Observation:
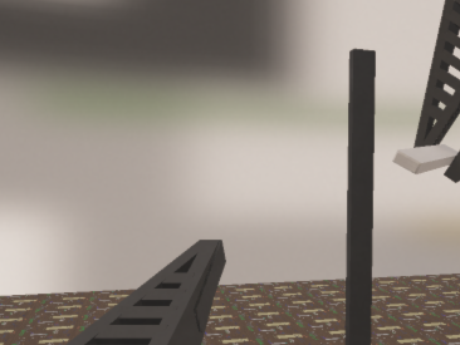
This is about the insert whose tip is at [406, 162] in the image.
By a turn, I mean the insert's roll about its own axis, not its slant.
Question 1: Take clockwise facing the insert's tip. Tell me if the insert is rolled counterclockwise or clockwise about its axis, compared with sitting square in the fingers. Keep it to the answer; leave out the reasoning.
Counterclockwise
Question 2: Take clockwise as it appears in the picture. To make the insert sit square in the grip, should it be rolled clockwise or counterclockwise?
Clockwise
